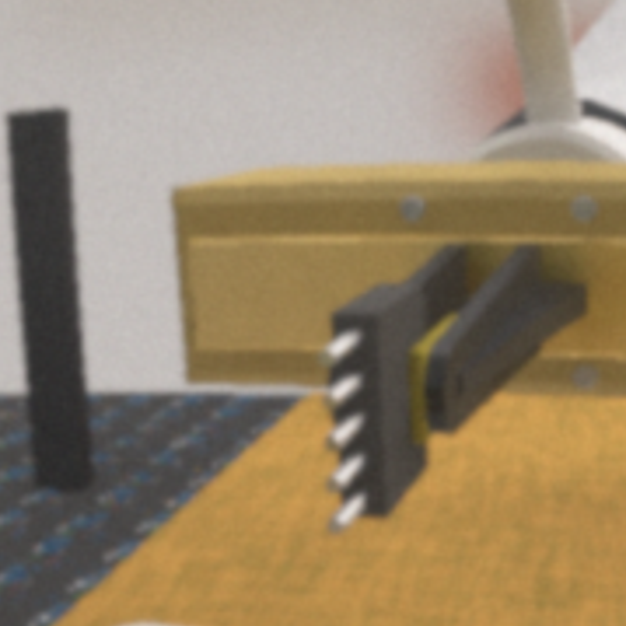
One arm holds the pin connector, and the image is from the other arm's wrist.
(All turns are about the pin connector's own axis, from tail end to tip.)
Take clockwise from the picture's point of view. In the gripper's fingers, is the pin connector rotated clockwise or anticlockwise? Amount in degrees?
0.0 deg
